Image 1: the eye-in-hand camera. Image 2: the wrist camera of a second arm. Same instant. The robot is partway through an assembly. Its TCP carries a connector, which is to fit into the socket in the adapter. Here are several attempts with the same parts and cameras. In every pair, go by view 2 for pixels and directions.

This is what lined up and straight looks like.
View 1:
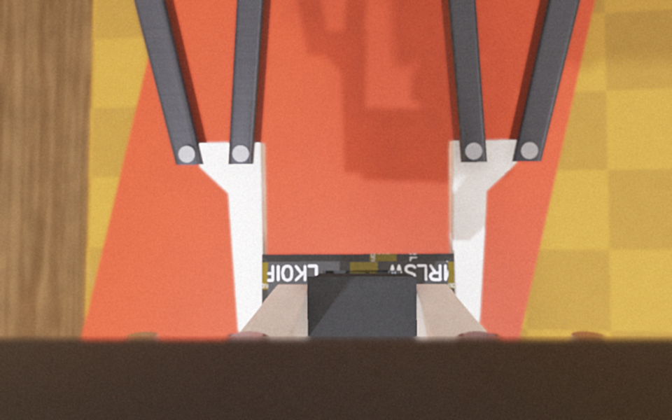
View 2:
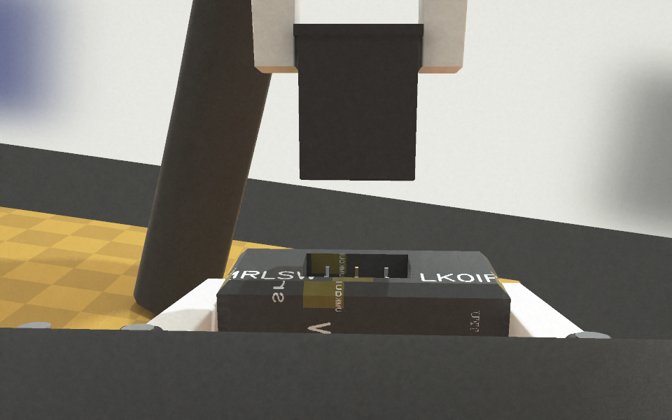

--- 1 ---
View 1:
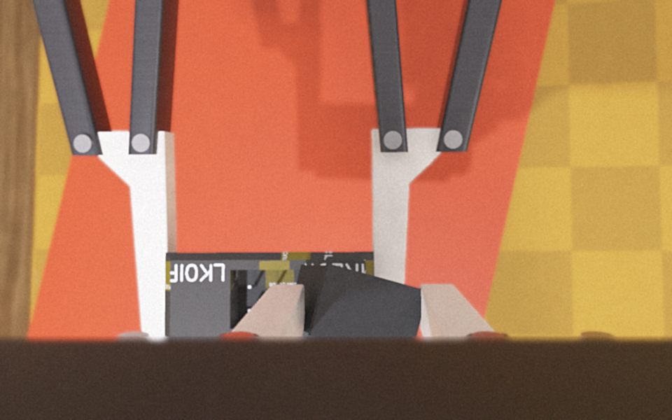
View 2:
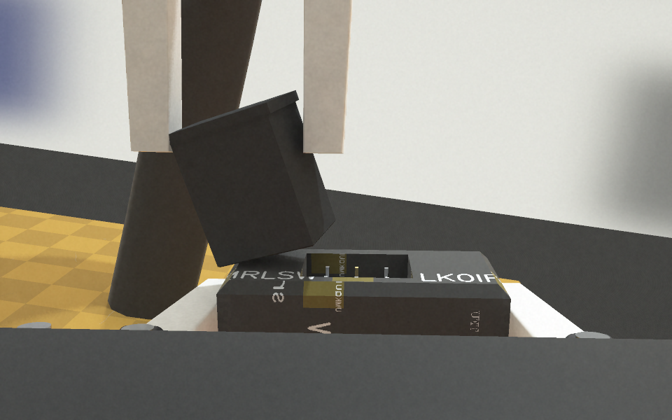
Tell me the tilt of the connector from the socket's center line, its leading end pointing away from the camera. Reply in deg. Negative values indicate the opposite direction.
-1

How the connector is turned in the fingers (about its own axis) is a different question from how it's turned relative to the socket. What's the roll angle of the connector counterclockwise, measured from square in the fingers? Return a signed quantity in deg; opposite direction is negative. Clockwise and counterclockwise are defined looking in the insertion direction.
-15

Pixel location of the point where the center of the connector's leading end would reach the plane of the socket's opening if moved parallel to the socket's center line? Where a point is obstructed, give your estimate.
(278, 262)

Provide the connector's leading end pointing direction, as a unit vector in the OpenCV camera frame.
[0.31, 0.92, 0.21]

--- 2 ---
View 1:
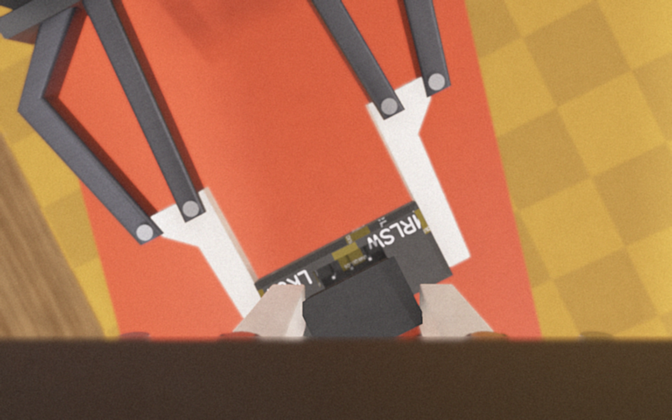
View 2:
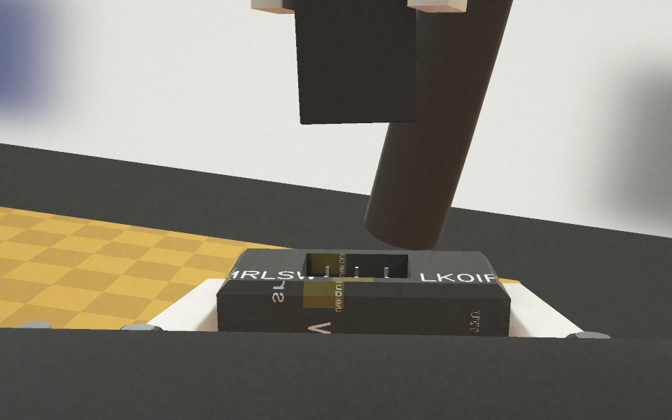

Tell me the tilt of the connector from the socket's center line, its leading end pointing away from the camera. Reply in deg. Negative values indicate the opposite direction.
5

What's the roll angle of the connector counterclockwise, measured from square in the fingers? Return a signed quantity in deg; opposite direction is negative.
26

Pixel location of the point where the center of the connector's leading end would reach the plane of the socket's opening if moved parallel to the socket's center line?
(357, 261)

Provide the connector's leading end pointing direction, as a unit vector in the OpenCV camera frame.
[0.03, 0.95, 0.32]

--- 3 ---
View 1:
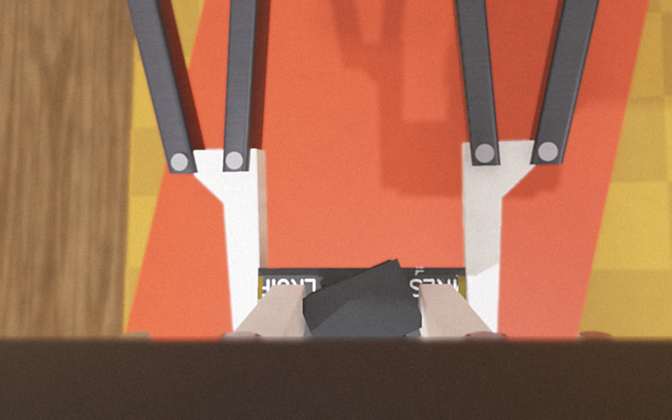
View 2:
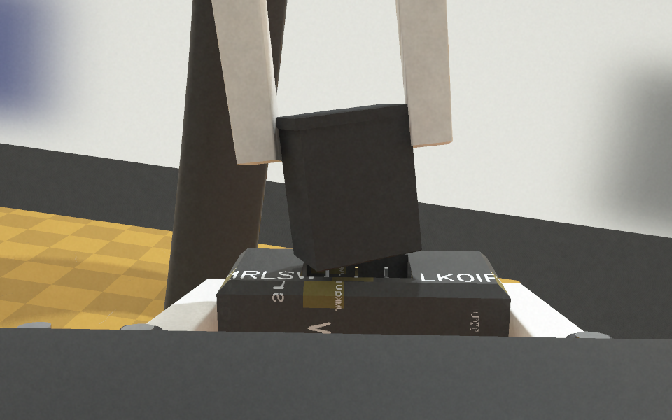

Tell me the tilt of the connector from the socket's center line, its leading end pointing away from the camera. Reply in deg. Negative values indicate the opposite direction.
-2

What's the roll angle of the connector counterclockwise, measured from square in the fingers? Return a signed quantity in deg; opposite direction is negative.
23

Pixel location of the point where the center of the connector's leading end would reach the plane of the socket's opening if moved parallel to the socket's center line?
(356, 270)

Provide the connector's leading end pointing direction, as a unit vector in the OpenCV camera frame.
[0.11, 0.98, 0.19]
